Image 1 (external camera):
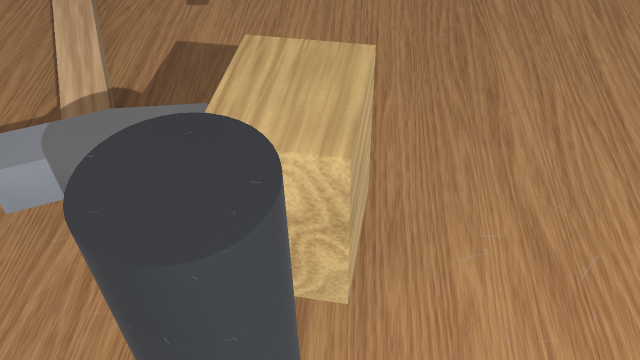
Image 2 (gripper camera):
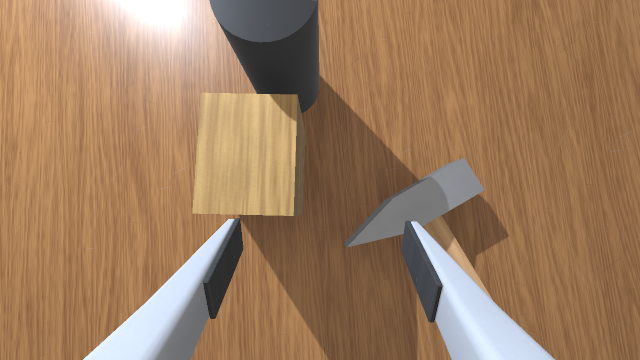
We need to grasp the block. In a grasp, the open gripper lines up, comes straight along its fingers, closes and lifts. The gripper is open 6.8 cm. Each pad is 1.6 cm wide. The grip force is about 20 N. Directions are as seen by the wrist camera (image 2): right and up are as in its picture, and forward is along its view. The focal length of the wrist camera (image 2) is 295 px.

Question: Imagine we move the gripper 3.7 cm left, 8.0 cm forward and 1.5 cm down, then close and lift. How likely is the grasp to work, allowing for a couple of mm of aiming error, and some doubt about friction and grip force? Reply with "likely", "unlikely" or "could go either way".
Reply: unlikely
